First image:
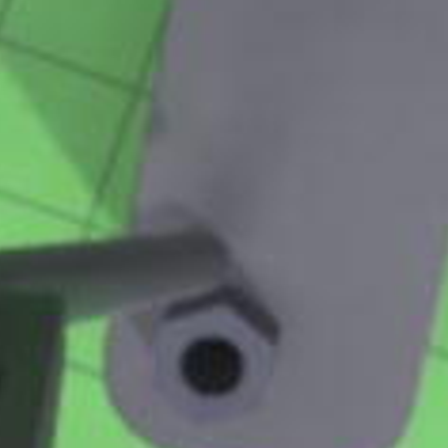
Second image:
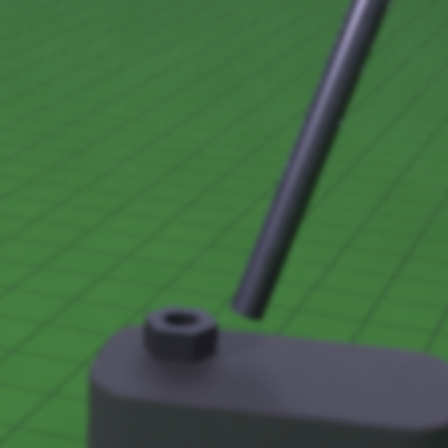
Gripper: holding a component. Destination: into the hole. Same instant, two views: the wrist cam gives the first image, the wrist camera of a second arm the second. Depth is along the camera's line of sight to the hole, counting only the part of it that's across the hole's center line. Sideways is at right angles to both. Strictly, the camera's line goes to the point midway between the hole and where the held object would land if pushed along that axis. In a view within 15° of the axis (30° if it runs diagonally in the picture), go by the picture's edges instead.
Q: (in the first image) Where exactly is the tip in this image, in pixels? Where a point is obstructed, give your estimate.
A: (197, 261)
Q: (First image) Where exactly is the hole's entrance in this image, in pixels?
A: (212, 366)
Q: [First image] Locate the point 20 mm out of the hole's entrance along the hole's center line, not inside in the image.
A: (186, 440)
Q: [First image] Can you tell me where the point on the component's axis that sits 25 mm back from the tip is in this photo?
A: (146, 270)
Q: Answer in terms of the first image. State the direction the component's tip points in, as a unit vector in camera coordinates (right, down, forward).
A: [0.06, 0.11, 0.99]
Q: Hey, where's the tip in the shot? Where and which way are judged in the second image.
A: (246, 313)
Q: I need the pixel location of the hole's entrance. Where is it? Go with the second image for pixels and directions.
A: (181, 319)
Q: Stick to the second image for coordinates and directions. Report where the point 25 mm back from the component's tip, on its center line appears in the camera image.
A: (290, 203)
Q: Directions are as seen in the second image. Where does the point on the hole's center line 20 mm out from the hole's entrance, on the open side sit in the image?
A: (185, 228)
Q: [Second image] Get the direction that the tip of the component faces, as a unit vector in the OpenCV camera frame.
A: [-0.35, 0.89, 0.29]
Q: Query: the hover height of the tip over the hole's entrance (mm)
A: 1.3
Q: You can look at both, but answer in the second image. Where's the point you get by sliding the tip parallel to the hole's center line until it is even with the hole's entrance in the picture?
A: (245, 319)
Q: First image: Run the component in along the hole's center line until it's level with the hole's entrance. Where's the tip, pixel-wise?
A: (199, 257)
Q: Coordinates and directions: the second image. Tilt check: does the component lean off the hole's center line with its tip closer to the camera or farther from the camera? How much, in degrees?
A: 5° closer
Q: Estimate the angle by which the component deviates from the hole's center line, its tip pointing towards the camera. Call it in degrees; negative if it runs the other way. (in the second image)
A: 5
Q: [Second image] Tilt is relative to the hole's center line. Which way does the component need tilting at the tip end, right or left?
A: Right
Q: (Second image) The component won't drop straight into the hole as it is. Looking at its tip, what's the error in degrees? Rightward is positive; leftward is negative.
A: -18°
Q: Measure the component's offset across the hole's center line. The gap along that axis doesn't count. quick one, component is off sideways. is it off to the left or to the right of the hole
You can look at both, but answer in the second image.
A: to the right
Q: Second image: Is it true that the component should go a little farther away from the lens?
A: No
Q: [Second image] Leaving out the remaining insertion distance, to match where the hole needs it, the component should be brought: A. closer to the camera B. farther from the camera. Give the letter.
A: A
